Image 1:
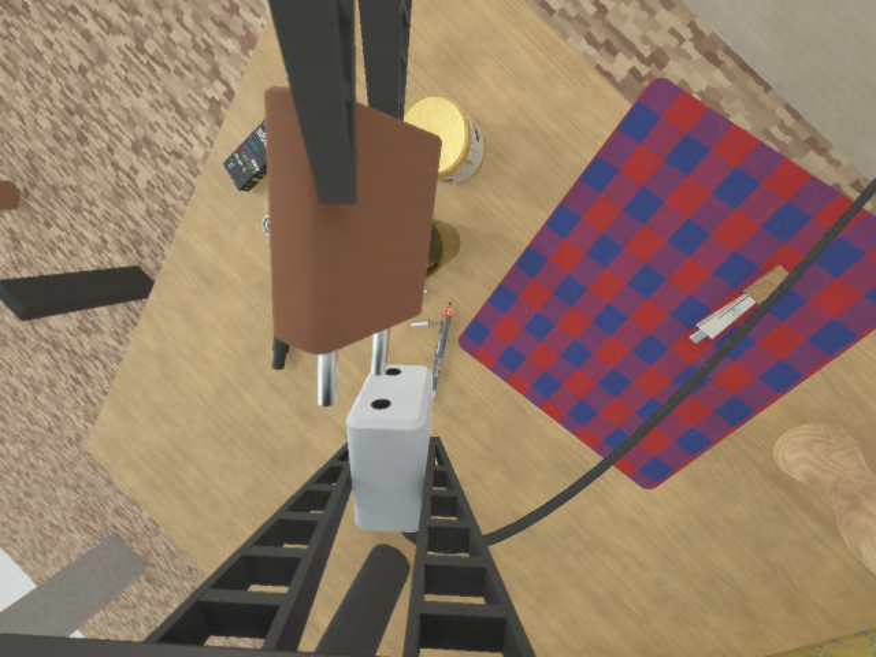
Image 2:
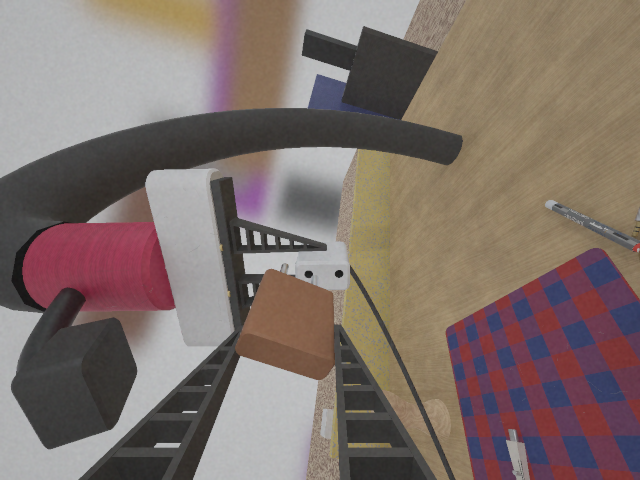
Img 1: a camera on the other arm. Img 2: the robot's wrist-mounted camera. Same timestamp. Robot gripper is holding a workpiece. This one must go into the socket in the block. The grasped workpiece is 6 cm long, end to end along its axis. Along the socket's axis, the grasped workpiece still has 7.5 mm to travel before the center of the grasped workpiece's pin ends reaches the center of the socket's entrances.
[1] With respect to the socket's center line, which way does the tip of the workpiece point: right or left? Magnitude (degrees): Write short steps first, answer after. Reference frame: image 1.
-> Tip at x=354, y=386
50 mm back along its center line: x=366, y=174
If it were straight, that would be at x=337, y=172
The difference has a component of 28.9 px right
At about 5.04 px/mm, that's 28.9 / 5.04 = 5.7 mm
Its rear end leans asin(5.7 / 50) = 7° that way, so its tip points left
=> left, 7 degrees

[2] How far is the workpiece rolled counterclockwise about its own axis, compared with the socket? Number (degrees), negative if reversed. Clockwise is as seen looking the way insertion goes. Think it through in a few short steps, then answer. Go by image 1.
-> Across its tip, its midline runs from x=348, y=383 to x=361, y=389
Matched to the socket, that would run from x=346, y=385 to x=363, y=387
So it's rolled about 26° clockwise
=> -26

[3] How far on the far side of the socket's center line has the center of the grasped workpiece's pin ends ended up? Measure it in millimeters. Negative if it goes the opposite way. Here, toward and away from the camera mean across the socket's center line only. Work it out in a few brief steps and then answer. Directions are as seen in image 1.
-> Image 1: tip at x=354, y=386, socket at x=387, y=386
Image 2: tip at x=300, y=271, socket at x=323, y=274
Let g be the gap along the axis, d the offset away from image 1's camera, and s the offset to the right in image 1
s ≈ -8.8 mm
In image 1 it looks 0.5 mm out along the axis: 0.87 g + 0.49 d + 0.02 s = 0.5
In image 2 it looks -13.9 mm across the axis (right is positive): 0.96 d + 0.29 s = -13.9
Solving: g = 7.4 mm, d = -11.8 mm
=> -11.8

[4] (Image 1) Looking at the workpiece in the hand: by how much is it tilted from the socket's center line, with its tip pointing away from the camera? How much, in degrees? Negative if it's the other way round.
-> 2

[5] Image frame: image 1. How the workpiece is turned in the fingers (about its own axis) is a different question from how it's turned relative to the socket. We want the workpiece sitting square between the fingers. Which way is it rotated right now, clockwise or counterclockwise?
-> Right now it's rotated clockwise, by 26°.

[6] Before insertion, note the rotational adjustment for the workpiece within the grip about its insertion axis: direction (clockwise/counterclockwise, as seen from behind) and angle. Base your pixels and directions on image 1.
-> Counterclockwise, 26°

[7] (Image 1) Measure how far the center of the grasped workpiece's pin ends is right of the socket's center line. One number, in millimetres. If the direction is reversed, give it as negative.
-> -8.8
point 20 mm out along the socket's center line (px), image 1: x=384, y=323
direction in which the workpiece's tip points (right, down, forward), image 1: [-0.14, 0.92, 0.36]
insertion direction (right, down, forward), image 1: [-0.02, 0.93, 0.35]
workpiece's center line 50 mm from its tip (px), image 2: x=289, y=337
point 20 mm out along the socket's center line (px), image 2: x=323, y=290
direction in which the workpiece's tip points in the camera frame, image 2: [0.02, -0.45, 0.89]
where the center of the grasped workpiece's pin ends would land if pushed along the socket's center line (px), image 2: x=301, y=266
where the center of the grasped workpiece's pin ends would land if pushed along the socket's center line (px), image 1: x=356, y=411
